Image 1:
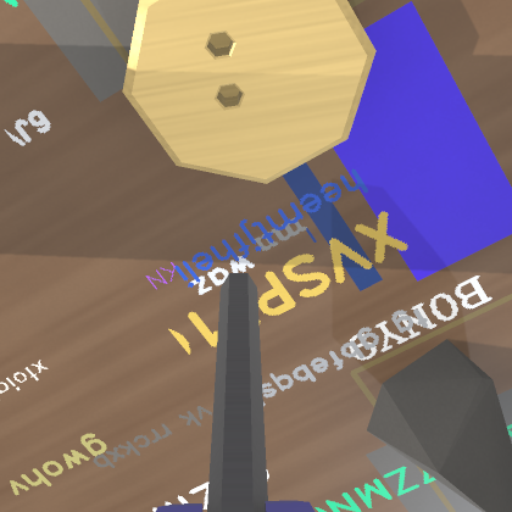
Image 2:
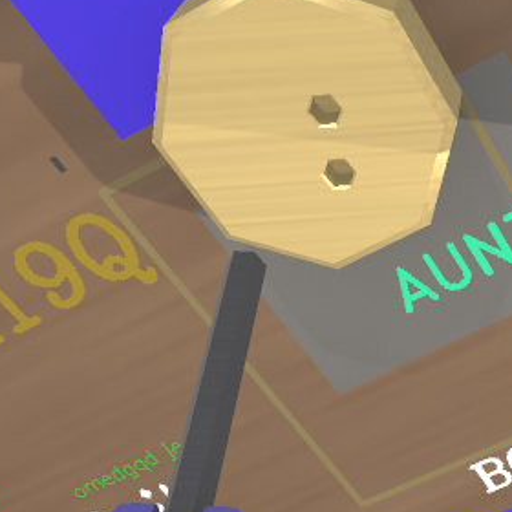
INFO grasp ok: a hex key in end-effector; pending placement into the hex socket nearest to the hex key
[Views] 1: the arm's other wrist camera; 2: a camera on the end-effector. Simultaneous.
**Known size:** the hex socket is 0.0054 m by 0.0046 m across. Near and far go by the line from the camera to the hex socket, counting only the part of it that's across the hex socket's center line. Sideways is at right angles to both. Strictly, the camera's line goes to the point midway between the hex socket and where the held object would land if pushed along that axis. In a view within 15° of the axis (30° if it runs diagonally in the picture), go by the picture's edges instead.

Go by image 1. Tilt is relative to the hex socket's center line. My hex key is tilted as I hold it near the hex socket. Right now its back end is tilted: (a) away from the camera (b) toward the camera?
b
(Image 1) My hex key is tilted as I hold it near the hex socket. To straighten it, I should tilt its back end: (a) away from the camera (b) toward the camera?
a
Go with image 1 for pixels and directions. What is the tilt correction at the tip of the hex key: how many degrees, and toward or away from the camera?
11° toward the camera
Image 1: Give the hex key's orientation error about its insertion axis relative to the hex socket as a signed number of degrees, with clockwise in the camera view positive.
8°
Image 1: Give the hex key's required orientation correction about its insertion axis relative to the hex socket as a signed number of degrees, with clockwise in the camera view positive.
-8°
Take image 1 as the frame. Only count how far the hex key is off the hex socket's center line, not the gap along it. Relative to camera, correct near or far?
Near
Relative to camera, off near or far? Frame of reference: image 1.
Far
